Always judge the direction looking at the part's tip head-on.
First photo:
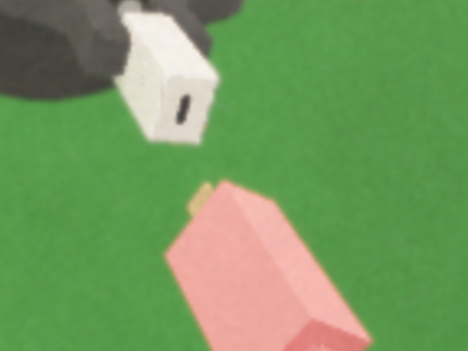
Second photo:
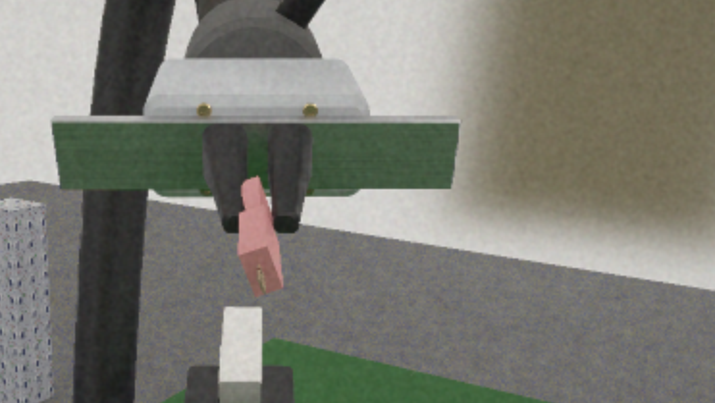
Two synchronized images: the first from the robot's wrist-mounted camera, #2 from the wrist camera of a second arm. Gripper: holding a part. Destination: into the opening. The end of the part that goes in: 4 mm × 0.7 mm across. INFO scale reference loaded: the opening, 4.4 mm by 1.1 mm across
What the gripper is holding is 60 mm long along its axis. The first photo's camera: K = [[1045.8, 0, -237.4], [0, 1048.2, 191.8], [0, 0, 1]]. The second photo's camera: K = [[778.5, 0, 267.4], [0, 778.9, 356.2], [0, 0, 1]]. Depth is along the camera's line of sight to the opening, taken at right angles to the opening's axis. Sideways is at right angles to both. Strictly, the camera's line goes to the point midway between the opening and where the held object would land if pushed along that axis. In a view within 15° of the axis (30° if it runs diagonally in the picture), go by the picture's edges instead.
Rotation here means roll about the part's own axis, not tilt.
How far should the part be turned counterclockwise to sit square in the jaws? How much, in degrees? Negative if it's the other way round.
-20

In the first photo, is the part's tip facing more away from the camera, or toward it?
away

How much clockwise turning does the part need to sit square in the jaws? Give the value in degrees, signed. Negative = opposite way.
20
